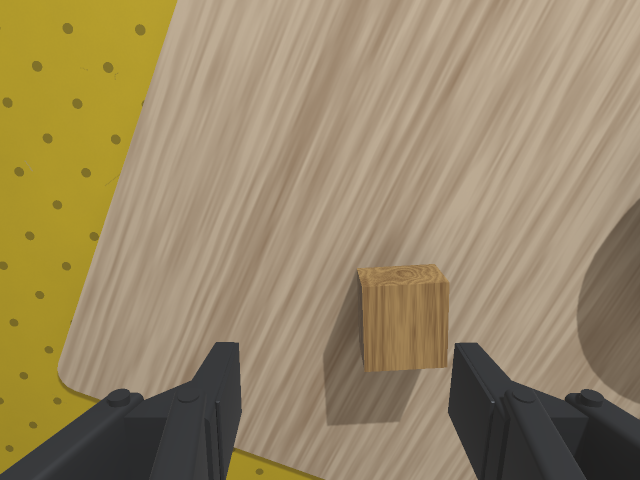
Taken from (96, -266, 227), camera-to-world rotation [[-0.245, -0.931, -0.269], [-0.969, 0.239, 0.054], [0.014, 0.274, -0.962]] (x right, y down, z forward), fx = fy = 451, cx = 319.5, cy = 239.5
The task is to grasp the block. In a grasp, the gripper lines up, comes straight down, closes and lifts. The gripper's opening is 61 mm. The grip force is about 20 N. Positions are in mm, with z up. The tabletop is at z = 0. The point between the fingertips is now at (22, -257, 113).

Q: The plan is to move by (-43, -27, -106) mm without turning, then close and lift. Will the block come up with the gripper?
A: Yes.

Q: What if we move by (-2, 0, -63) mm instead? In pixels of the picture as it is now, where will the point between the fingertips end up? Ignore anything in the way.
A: (336, 296)

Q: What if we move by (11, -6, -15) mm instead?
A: (354, 317)

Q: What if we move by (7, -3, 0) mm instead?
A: (350, 353)

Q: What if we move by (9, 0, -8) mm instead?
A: (337, 337)
